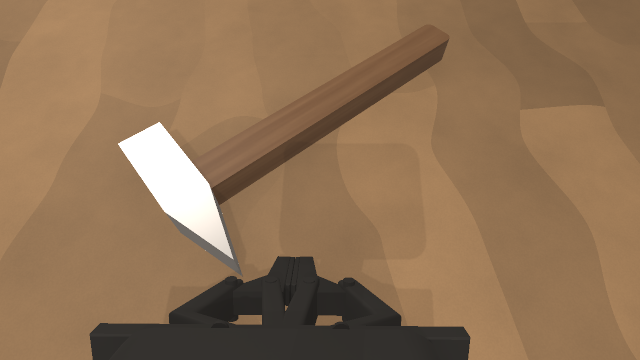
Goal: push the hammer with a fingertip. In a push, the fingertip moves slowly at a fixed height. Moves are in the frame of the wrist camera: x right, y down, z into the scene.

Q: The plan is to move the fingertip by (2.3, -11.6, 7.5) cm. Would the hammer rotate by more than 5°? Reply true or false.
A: true

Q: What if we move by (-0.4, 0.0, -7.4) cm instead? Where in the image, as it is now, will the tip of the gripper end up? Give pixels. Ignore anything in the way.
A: (259, 336)

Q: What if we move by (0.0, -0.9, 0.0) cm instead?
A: (295, 245)

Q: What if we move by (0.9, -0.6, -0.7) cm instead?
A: (314, 257)

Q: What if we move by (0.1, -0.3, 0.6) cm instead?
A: (297, 256)
